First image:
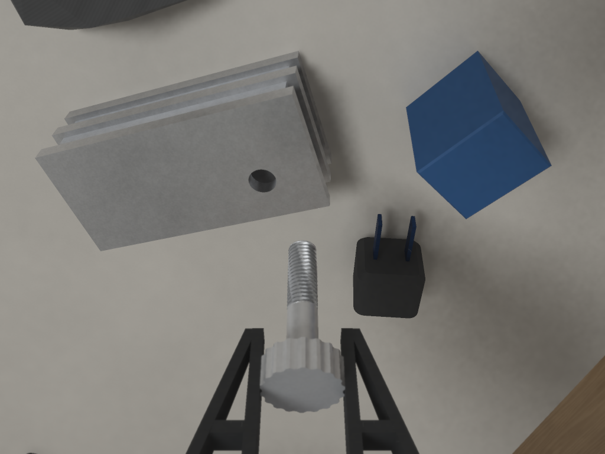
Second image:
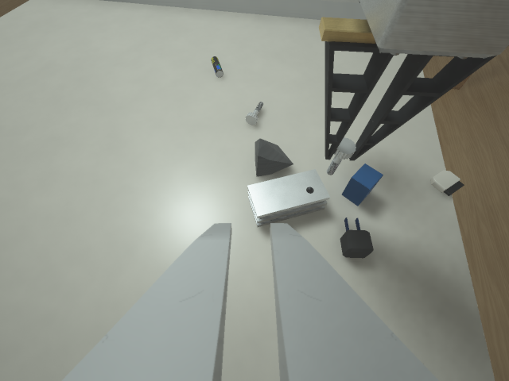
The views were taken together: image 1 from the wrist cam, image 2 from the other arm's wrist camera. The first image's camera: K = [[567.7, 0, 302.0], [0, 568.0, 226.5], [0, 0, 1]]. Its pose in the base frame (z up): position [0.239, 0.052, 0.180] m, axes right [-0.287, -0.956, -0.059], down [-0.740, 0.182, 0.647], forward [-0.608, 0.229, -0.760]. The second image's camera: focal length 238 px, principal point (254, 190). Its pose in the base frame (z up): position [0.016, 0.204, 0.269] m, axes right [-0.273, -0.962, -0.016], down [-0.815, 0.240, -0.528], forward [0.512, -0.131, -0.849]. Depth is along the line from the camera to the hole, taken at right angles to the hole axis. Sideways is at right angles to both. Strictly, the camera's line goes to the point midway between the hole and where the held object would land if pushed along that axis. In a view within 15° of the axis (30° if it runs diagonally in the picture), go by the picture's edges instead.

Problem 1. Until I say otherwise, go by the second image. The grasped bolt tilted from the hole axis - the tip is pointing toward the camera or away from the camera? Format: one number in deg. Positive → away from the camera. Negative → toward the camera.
1
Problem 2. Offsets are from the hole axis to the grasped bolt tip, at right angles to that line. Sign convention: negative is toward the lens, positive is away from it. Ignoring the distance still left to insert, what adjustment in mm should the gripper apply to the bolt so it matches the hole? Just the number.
-7.5
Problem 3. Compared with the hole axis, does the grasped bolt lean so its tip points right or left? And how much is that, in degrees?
Left, 4°
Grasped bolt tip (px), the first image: (302, 249)
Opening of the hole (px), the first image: (262, 181)
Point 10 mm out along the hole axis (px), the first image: (258, 199)
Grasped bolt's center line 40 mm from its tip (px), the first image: (302, 375)
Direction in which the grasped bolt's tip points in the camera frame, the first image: [0.00, -0.69, 0.72]
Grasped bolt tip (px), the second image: (330, 172)
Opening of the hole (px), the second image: (310, 190)
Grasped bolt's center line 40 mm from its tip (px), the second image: (344, 148)
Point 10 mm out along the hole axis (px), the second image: (311, 185)
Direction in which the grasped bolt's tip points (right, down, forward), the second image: [-0.04, 0.48, 0.88]
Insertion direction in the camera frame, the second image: [0.02, 0.53, 0.85]
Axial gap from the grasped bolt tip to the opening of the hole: 33.7 mm
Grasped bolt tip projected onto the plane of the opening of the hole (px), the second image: (322, 189)
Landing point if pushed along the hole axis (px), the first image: (308, 178)
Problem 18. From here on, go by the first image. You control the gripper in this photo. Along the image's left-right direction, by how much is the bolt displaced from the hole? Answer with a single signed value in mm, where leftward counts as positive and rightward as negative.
-14.7 mm
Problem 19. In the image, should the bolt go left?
Yes
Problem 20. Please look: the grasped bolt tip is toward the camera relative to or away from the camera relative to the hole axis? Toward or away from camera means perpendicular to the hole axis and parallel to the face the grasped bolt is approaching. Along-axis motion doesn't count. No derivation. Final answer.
Toward
